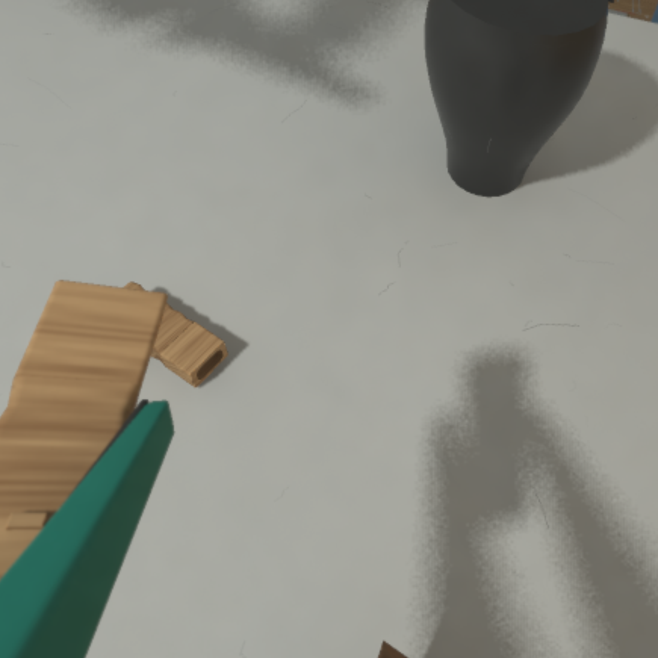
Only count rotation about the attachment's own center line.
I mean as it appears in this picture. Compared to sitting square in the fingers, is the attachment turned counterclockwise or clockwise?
clockwise

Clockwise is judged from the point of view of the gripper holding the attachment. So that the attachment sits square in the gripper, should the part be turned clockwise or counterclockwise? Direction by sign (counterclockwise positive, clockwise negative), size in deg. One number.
28
